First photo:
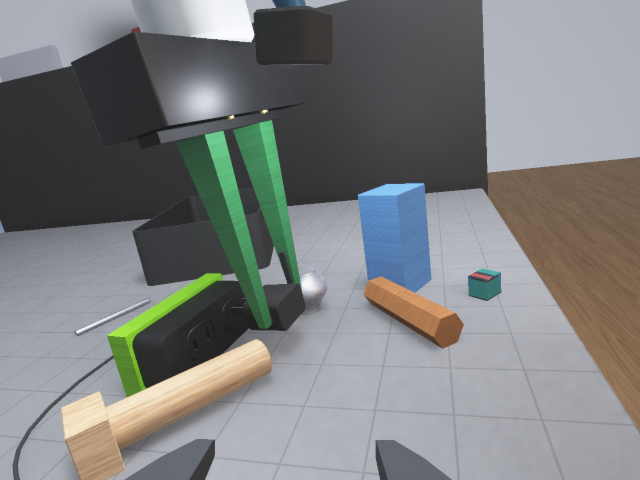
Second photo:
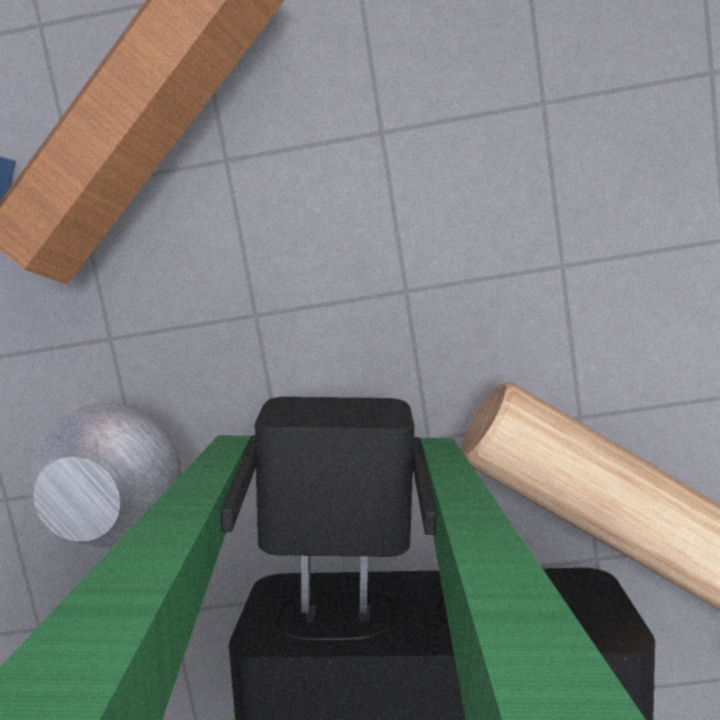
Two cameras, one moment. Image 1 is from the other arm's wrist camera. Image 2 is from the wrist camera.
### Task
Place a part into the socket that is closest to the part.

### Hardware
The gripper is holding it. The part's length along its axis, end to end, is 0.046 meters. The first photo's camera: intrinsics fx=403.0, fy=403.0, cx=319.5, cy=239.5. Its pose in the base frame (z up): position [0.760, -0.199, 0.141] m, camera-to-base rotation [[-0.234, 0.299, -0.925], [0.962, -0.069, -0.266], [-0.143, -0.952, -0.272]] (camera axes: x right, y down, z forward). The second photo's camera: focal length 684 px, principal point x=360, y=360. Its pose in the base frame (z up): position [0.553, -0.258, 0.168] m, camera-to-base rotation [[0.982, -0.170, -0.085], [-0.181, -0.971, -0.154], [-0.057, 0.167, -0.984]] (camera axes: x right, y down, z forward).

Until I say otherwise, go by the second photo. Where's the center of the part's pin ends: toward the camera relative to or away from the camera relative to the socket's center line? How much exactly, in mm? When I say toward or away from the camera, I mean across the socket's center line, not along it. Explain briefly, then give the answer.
The second photo: tip at x=334, y=605, socket at x=336, y=613
The first photo: tip at x=237, y=306, socket at x=233, y=312
Let g be the gap along the axis, d the offset away from the second photo's camera, and s the offset to the right in the second photo
s ≈ -0.3 mm
In the second photo it looks 1.6 mm out along the axis: 0.87 g + 0.49 d = 1.6
In the first photo it looks -3.9 mm across the axis (down is positive): 0.81 d + 0.59 s = -3.9
Solving: g = 4.4 mm, d = -4.6 mm
Answer: 4.6 mm toward
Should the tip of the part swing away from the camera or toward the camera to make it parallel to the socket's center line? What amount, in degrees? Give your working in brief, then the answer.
Tip at x=334, y=605
30 mm back along its center line: x=335, y=481
If it were straight, that would be at x=326, y=476
The difference has a component of 4.2 px toward the camera
At about 1.56 px/mm, that's 4.2 / 1.56 = 2.7 mm
Its back end leans asin(2.7 / 30) = 5° that way, so its tip points away from the camera
Answer: 5° toward
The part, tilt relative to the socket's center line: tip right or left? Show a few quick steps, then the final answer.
Tip at x=334, y=605
30 mm back along its center line: x=335, y=481
If it were straight, that would be at x=326, y=476
The difference has a component of 8.1 px right
At about 4.68 px/mm, that's 8.1 / 4.68 = 1.7 mm
Its back end leans asin(1.7 / 30) = 3° that way, so its tip points left
Answer: left
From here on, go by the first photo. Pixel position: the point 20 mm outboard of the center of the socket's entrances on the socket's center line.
x=258, y=313
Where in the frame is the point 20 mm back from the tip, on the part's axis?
x=260, y=306
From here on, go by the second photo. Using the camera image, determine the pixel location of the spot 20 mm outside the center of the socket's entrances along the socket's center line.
x=331, y=531
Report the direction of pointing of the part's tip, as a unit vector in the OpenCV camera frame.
[-0.01, 0.97, 0.25]
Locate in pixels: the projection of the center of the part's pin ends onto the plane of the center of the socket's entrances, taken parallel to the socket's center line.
x=335, y=624
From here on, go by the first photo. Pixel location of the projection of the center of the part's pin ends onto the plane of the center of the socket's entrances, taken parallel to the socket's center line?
x=232, y=306
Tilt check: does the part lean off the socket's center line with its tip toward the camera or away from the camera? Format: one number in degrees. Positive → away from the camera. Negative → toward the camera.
6
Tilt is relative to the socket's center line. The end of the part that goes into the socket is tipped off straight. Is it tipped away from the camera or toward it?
away
